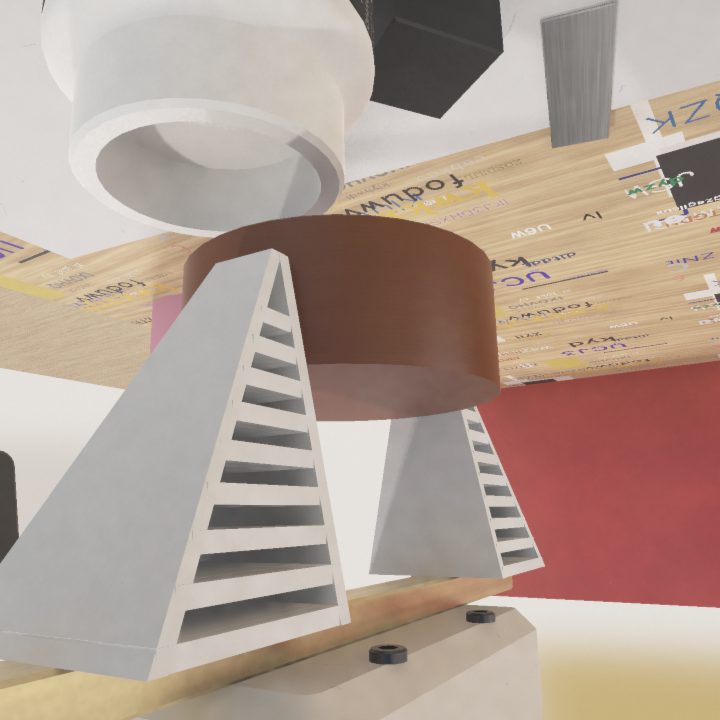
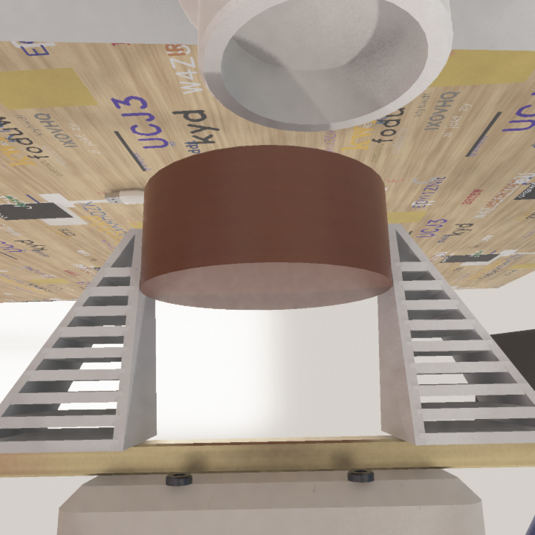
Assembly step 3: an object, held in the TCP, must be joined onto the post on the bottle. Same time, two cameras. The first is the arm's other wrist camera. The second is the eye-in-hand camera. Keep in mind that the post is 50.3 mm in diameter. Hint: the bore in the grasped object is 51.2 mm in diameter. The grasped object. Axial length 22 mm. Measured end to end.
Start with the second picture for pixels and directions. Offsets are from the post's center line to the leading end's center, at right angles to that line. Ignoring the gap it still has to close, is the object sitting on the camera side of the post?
No
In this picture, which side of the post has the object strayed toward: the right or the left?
It has strayed toward the left.
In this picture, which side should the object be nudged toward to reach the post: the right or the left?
It should be nudged toward the right.
